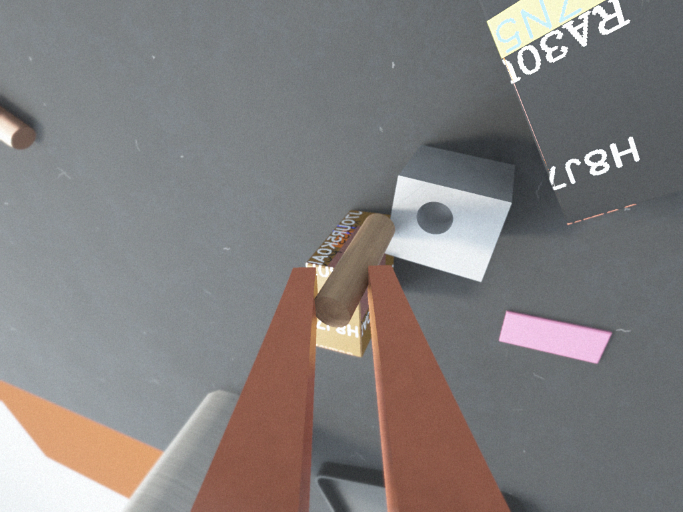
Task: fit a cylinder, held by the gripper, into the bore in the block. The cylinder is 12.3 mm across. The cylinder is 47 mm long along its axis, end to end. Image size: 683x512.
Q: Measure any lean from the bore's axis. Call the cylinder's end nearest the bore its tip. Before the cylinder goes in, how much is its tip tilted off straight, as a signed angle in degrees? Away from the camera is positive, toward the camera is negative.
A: -4°

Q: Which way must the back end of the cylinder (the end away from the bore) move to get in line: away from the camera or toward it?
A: Toward it

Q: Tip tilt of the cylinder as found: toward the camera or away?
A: As found, the tip is tilted 4° toward the camera.

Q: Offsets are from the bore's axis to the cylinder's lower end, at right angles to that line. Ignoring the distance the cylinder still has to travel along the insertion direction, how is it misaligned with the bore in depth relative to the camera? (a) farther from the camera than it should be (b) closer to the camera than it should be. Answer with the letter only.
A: a

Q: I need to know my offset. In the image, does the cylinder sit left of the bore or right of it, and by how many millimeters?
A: Left of it, 16.2 mm

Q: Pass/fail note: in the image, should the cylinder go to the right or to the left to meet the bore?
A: To the right
